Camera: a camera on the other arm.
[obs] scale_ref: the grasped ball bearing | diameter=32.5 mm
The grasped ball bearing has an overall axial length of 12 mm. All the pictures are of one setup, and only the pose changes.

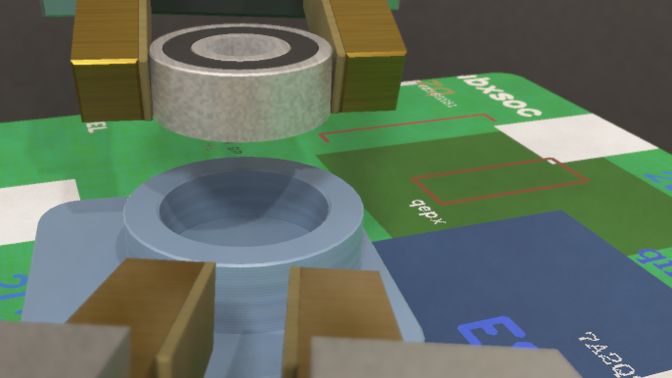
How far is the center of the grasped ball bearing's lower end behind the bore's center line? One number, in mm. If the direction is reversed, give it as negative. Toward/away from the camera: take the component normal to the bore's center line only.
0
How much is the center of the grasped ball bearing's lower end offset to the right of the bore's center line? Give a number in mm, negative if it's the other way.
0
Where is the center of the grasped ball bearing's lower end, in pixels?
[242, 108]

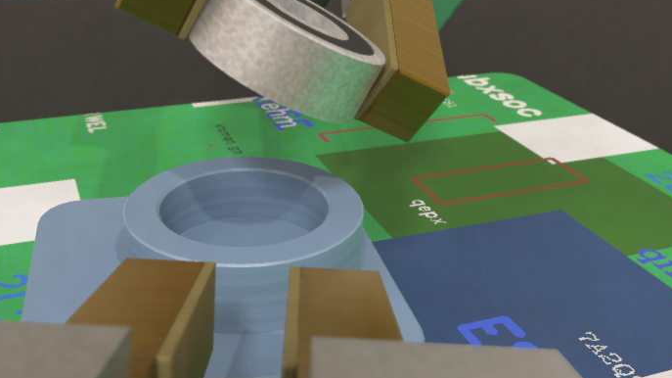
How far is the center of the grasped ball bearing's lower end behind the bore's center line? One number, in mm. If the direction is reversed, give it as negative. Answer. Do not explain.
-3
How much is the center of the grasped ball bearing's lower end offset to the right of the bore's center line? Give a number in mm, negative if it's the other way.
6
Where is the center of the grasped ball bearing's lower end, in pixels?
[273, 72]

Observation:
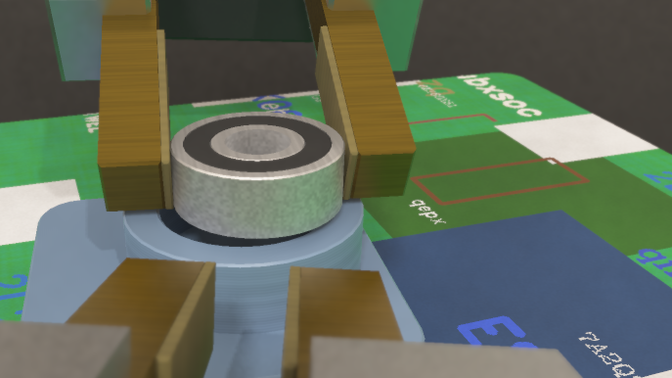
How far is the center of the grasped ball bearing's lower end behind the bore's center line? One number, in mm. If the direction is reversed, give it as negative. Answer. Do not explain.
-2
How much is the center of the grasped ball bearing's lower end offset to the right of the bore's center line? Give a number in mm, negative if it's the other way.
3
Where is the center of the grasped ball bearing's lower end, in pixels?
[258, 197]

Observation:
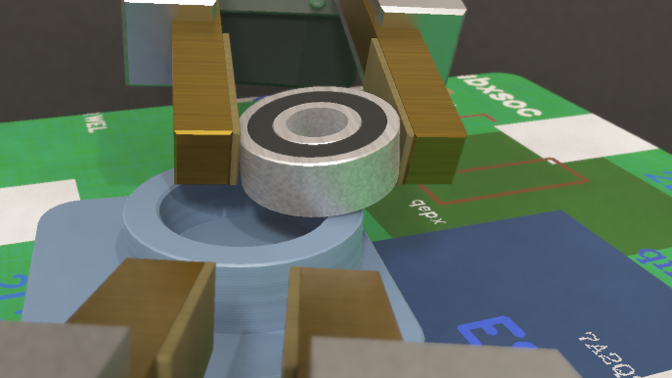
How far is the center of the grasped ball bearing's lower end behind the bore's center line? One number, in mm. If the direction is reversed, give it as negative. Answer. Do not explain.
10
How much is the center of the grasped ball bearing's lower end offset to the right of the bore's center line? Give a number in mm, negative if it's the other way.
15
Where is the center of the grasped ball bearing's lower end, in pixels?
[319, 172]

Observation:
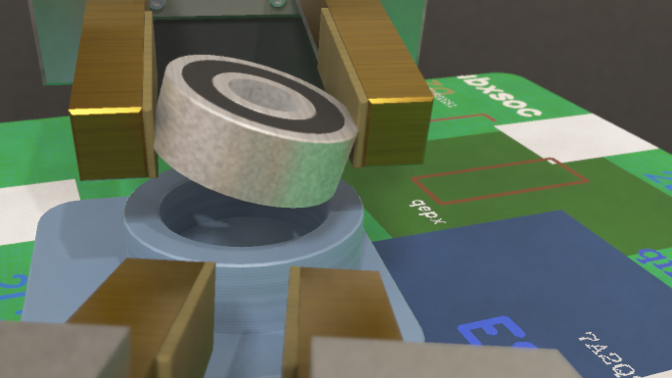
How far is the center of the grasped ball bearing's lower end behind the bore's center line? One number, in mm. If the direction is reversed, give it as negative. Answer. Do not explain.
-15
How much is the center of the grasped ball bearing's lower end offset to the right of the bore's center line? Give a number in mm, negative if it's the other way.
0
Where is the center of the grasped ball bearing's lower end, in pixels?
[245, 157]

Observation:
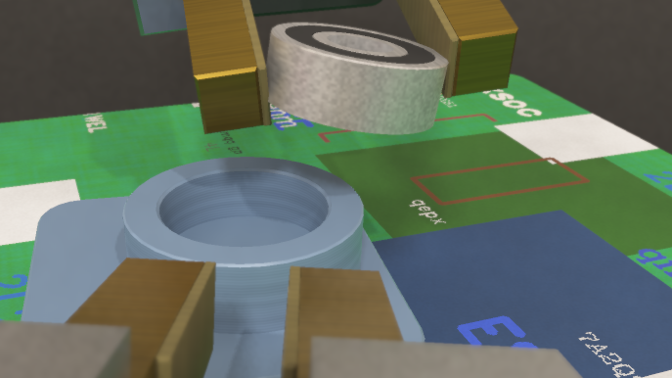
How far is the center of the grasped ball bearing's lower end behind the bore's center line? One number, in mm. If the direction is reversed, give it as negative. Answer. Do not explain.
2
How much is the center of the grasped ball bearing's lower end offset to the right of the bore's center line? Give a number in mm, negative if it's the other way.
20
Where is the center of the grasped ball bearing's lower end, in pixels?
[348, 105]

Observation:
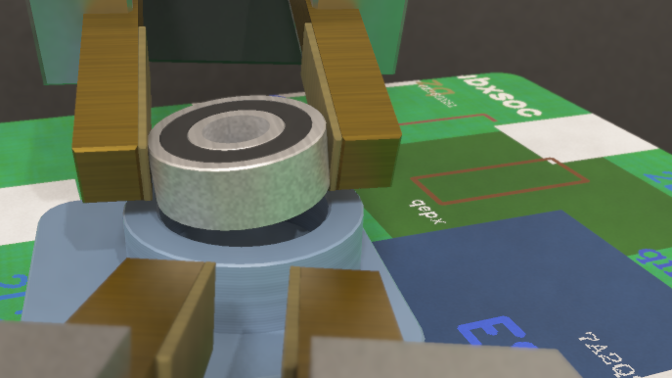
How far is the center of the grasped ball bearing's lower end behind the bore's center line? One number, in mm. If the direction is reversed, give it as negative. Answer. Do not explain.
-4
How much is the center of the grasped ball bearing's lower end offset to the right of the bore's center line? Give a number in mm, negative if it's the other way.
0
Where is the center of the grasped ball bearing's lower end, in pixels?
[243, 185]

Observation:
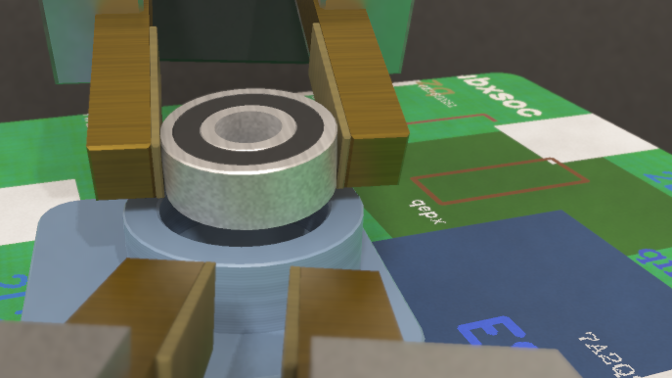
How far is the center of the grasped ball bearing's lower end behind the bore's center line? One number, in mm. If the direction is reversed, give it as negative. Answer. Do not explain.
-2
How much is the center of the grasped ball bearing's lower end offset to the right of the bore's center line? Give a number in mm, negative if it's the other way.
1
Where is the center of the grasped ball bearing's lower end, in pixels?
[251, 180]
